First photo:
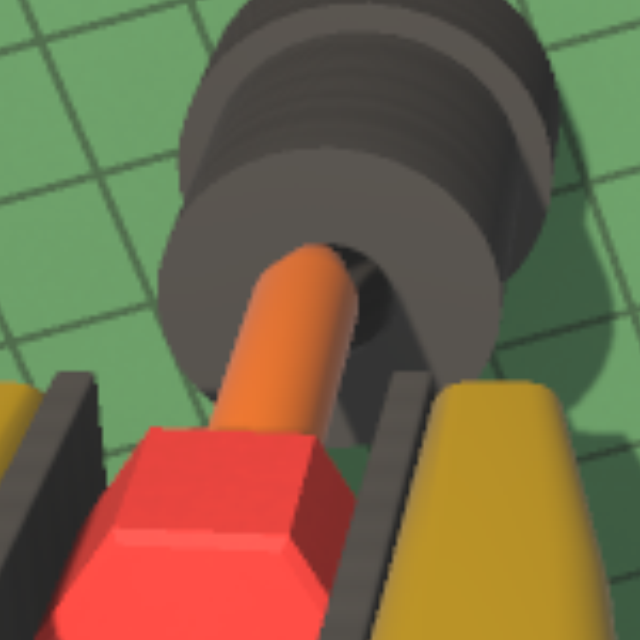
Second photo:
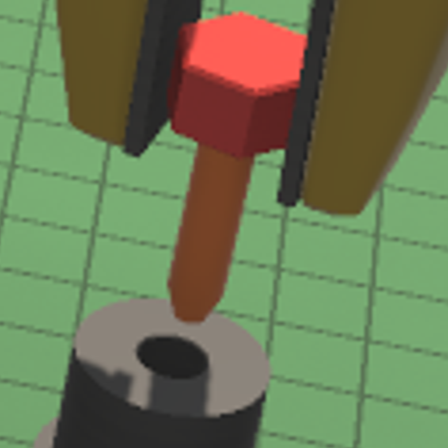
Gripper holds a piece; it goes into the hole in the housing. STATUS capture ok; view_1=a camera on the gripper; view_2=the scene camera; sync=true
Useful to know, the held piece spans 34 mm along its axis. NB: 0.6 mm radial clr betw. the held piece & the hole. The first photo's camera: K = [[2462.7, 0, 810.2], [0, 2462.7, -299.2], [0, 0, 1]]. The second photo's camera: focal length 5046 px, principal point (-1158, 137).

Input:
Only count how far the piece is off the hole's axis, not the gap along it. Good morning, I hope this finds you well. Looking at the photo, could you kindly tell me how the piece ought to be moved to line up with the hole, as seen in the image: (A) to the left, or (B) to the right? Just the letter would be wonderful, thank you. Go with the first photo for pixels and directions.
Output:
B
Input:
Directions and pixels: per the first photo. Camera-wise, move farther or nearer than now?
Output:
Farther
